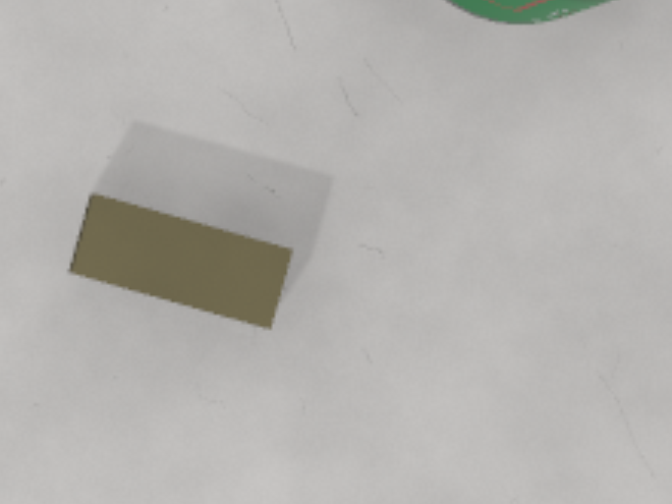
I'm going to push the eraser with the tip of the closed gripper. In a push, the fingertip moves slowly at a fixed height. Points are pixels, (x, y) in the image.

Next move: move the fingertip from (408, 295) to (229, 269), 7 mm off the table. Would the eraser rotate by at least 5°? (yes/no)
no
